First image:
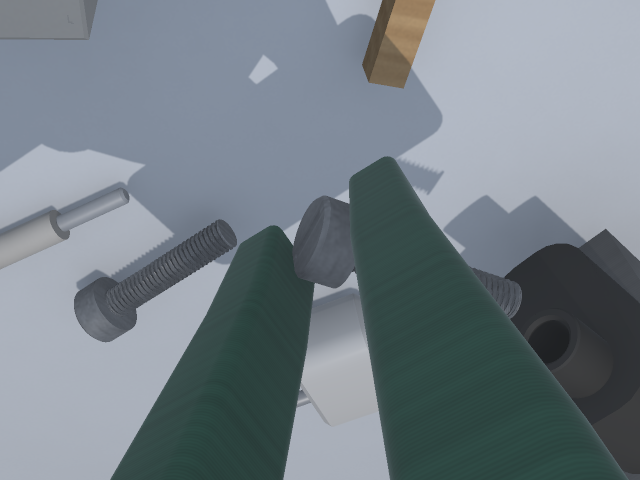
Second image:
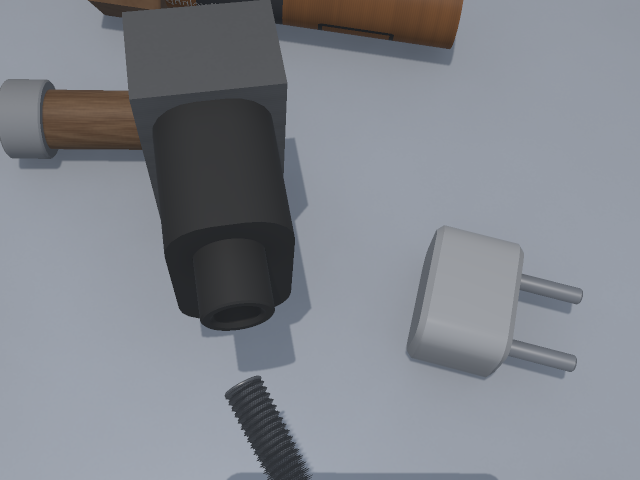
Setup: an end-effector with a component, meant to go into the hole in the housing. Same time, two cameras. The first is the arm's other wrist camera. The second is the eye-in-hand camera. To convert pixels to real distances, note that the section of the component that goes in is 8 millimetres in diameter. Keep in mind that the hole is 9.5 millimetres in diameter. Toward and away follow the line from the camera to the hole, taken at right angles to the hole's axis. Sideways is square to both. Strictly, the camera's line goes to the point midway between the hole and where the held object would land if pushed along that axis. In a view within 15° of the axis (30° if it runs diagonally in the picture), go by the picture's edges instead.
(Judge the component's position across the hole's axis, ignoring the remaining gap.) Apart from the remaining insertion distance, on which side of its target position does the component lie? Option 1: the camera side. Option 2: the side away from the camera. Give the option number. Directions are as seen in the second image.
2
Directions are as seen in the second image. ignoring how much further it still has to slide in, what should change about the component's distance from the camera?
make it closer
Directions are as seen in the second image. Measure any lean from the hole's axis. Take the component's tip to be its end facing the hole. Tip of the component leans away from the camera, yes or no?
No
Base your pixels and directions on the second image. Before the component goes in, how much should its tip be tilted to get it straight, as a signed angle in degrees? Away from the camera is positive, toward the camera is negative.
+5°
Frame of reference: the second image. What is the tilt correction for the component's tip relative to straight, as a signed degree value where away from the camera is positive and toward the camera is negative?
+5°
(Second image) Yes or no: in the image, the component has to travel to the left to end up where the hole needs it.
No
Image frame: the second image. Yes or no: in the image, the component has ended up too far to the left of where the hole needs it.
Yes
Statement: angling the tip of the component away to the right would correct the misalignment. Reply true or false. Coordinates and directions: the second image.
true
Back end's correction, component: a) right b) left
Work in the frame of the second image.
b
